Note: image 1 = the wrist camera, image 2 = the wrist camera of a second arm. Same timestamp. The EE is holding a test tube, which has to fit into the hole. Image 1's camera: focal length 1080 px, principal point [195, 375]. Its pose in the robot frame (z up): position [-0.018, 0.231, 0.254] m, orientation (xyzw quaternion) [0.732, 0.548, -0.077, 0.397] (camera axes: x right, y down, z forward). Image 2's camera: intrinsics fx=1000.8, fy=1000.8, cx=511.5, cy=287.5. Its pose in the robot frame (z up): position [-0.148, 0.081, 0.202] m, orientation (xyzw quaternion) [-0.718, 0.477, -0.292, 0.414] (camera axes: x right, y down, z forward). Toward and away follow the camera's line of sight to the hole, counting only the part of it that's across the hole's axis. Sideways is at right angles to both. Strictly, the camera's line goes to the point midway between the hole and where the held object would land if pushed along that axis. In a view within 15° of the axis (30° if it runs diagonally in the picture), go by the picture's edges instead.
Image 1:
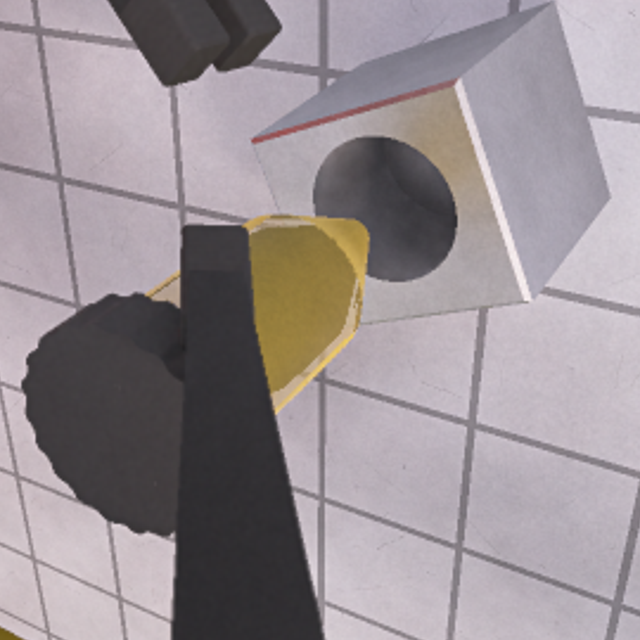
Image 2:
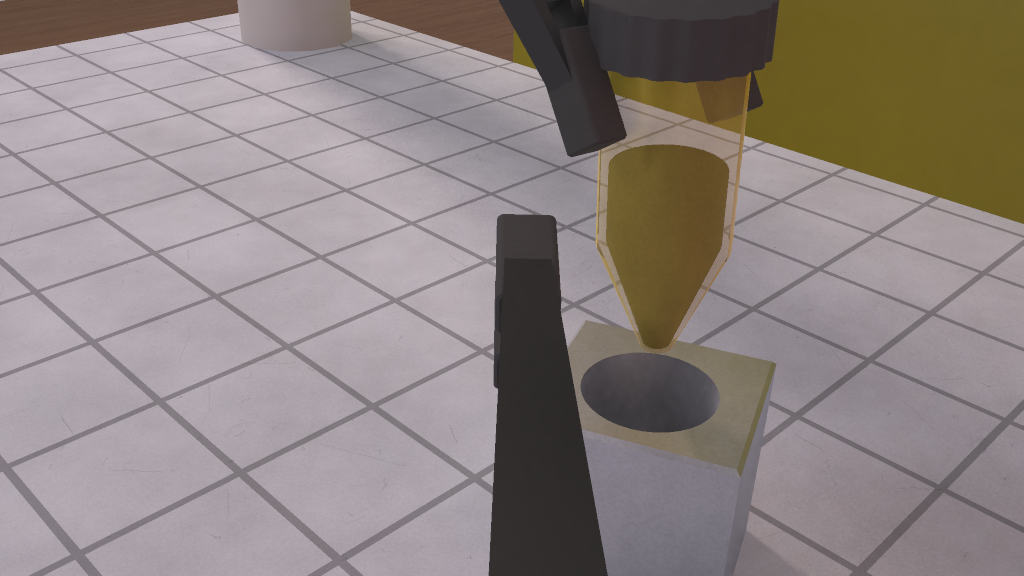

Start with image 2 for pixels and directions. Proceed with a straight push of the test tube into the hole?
Yes. It's lined up and straight, so slide it straight in.
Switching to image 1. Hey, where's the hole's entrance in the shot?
[382, 211]
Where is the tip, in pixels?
[352, 236]
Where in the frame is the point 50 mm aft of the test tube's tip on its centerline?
[213, 352]
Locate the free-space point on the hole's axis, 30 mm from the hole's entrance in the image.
[310, 277]
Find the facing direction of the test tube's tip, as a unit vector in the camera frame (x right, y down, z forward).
[0.54, -0.46, 0.70]
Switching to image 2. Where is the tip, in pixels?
[656, 344]
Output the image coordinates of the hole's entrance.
[649, 390]
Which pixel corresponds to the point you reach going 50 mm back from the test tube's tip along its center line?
[671, 129]
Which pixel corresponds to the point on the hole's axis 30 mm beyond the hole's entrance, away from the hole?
[662, 272]
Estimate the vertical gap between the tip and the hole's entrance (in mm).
12.4 mm
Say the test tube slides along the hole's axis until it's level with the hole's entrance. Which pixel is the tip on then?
[650, 391]
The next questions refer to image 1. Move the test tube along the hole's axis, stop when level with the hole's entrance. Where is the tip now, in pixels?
[380, 210]
